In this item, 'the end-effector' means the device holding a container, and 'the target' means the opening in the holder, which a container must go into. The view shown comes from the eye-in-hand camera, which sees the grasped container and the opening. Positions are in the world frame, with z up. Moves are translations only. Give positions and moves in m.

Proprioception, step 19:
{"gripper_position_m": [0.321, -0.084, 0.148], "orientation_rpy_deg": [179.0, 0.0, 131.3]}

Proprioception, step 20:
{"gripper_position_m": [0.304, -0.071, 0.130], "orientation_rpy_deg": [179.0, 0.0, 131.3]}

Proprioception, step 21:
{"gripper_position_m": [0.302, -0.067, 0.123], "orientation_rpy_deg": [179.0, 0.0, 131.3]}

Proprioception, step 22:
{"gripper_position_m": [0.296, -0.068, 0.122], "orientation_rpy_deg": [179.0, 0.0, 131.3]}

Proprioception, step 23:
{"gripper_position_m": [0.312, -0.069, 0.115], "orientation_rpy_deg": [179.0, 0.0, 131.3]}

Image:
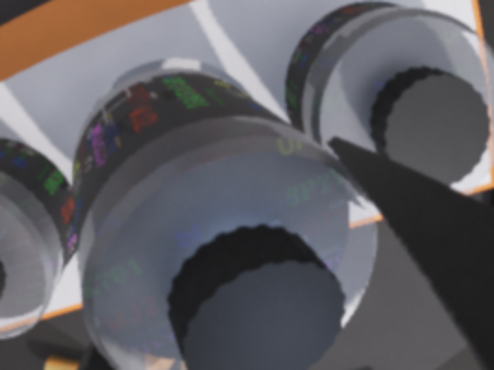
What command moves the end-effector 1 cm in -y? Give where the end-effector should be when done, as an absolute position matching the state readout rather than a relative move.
[0.312, -0.079, 0.115]
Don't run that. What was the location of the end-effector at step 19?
[0.321, -0.084, 0.148]
